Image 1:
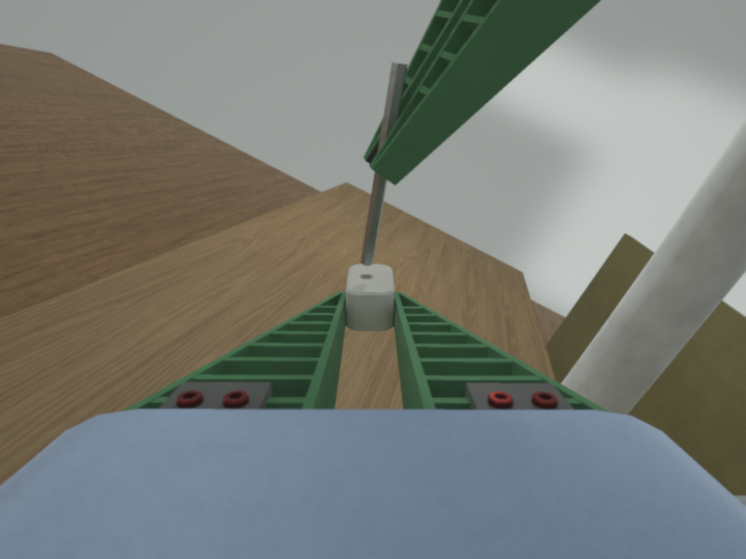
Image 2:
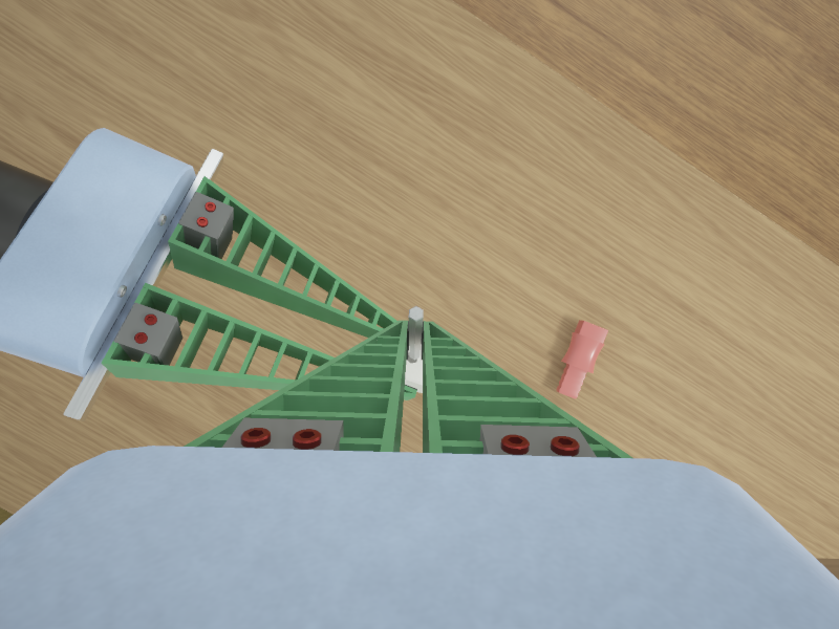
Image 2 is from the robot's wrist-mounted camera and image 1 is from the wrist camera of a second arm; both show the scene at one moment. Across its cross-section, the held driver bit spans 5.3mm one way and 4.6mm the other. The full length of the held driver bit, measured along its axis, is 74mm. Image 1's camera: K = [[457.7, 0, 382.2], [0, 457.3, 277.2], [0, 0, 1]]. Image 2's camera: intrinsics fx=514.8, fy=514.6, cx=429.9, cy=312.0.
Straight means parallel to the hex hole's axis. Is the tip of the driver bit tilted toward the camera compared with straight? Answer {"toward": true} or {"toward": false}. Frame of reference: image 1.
{"toward": false}
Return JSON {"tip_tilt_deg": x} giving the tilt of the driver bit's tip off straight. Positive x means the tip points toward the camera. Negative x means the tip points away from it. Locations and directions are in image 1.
{"tip_tilt_deg": -9}
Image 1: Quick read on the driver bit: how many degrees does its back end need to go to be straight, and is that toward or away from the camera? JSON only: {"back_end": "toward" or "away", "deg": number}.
{"back_end": "away", "deg": 9}
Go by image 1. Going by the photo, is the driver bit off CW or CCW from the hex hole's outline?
It's off 15° CCW.
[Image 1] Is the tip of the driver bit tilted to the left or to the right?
The tip is tilted to the left.
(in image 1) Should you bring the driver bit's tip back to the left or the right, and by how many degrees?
The right, 8°
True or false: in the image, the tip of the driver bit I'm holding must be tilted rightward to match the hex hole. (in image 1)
True
